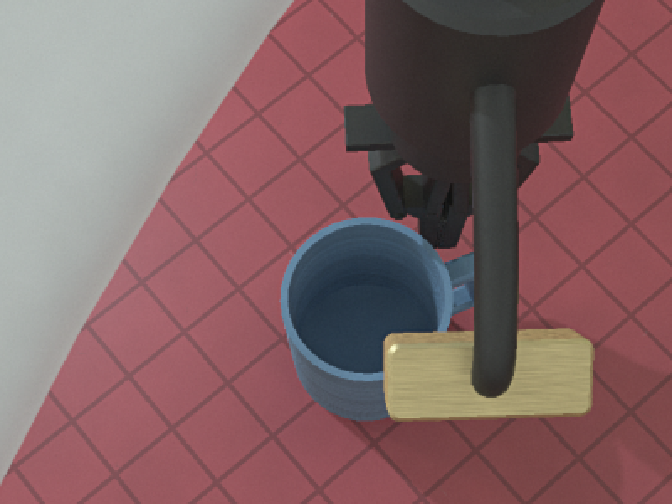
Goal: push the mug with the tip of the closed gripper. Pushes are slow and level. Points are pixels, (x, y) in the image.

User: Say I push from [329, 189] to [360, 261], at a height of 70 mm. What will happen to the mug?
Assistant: It slides along with almost no turn.
